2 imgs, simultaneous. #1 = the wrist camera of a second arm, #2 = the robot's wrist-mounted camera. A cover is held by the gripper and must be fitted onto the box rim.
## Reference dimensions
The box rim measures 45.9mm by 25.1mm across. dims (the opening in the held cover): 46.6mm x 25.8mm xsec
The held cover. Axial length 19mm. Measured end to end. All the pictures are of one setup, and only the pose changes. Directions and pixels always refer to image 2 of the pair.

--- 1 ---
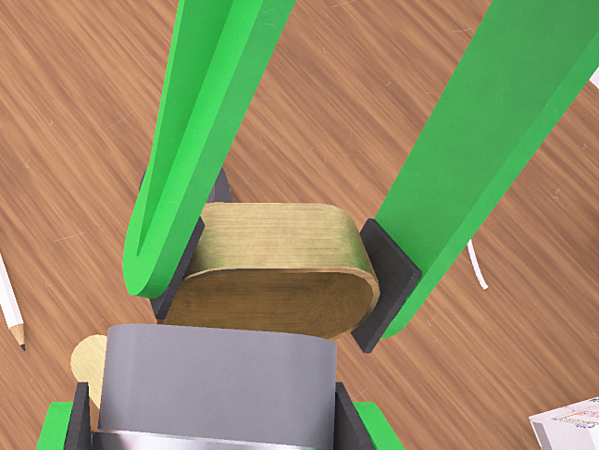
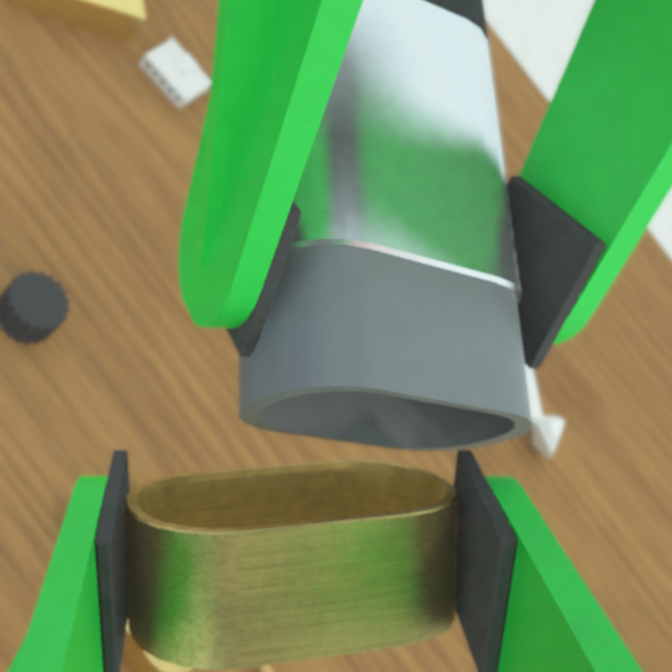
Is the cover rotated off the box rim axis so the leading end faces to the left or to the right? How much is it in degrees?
Right, 3°
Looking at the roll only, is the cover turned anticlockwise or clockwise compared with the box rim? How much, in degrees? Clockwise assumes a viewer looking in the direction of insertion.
Anticlockwise, 14°
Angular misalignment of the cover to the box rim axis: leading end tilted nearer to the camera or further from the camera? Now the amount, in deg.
Nearer, 28°
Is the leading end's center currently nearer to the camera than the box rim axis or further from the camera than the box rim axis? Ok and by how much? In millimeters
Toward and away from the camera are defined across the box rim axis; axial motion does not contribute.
Further, 3 mm
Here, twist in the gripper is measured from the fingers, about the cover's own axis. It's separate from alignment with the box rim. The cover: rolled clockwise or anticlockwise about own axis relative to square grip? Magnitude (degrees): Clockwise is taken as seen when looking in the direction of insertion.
Clockwise, 15°
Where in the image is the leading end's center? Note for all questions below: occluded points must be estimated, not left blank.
[291, 491]
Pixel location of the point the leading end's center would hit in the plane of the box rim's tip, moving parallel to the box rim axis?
[290, 432]
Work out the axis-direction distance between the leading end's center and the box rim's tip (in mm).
9 mm

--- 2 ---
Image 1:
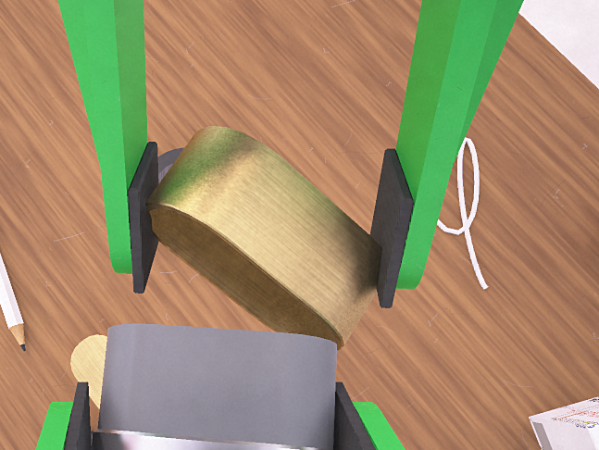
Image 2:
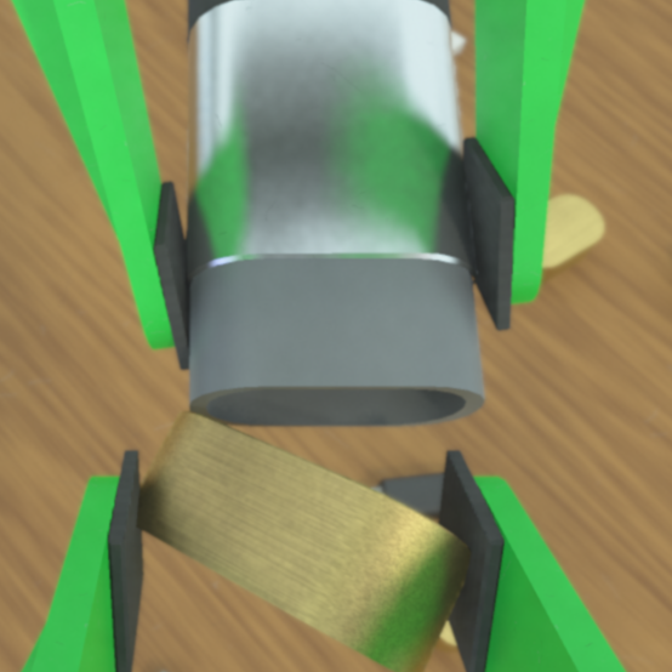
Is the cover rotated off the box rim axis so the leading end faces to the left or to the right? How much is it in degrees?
Right, 29°
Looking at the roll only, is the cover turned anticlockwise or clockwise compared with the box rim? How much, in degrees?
Anticlockwise, 28°
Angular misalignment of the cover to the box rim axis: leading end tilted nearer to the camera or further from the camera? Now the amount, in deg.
Nearer, 2°
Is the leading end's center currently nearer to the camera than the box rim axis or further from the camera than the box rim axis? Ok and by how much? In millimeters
Nearer, 2 mm
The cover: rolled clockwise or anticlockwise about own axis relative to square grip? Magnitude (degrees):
Anticlockwise, 30°
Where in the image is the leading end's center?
[318, 480]
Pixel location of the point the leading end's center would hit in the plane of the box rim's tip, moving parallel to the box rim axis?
[315, 404]
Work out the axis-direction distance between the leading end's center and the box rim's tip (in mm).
12 mm

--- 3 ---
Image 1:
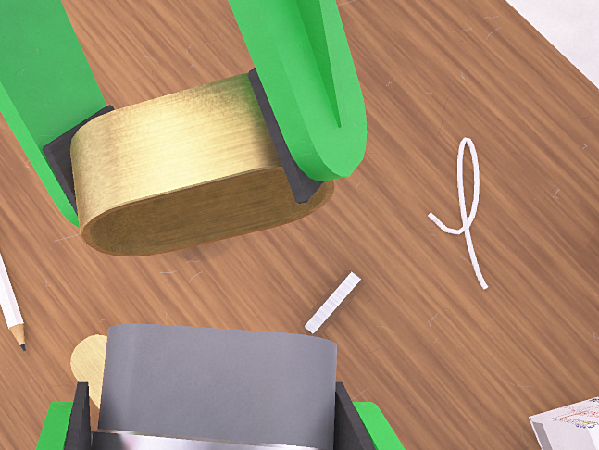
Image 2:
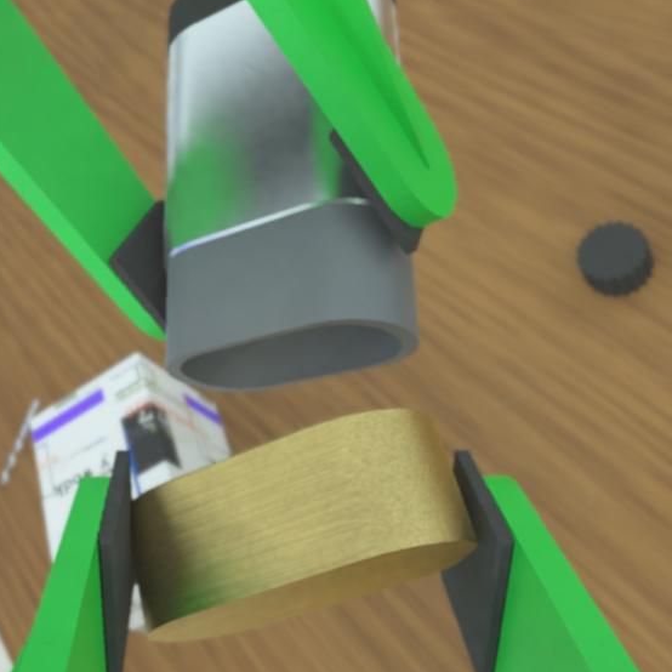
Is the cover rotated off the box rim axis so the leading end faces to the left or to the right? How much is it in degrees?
Left, 13°
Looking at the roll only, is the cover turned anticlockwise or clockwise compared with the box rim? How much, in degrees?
Clockwise, 9°
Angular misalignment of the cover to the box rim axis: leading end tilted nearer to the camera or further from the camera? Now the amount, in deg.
Further, 5°
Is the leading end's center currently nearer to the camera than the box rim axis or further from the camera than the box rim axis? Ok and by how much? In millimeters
Nearer, 12 mm
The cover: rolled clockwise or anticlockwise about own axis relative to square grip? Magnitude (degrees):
Anticlockwise, 27°
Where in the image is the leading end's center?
[276, 472]
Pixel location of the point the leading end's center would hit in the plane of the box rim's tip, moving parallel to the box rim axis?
[273, 336]
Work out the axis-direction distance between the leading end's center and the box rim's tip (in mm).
22 mm
